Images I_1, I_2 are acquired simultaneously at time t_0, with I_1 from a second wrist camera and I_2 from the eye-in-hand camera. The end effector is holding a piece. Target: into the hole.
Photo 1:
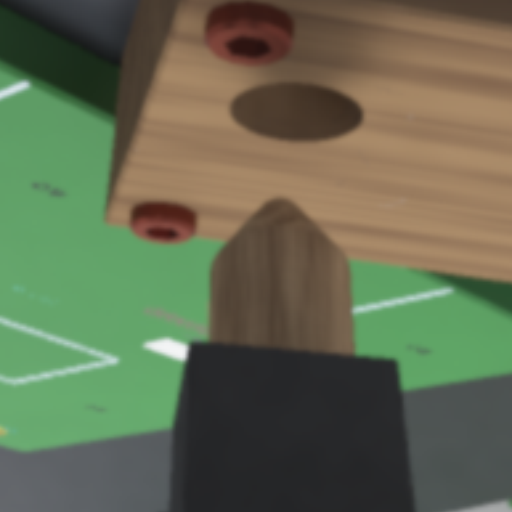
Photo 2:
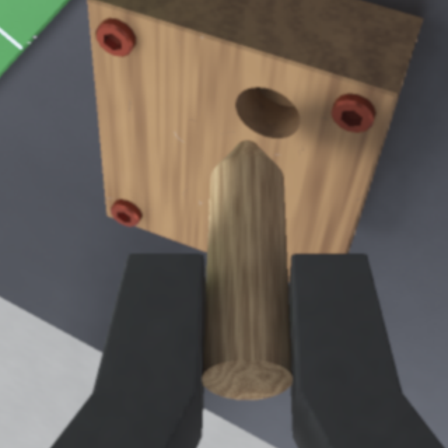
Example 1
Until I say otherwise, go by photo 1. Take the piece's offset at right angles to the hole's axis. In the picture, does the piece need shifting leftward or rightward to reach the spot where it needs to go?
It needs shifting rightward.

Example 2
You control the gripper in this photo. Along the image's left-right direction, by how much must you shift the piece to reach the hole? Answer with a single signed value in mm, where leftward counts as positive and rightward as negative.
-0.9 mm

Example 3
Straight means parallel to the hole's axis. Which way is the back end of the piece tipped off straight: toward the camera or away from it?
The back end is tipped toward the camera.

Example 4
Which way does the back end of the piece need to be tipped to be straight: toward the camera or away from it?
The back end needs to be tipped away from the camera.

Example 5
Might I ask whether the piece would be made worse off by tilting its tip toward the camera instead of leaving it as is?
No

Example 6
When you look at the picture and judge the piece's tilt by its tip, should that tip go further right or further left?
The tip should go further right.

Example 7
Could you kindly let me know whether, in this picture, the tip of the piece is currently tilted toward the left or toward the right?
The tip is tilted toward the left.

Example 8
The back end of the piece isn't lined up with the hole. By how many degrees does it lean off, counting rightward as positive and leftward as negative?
+3°
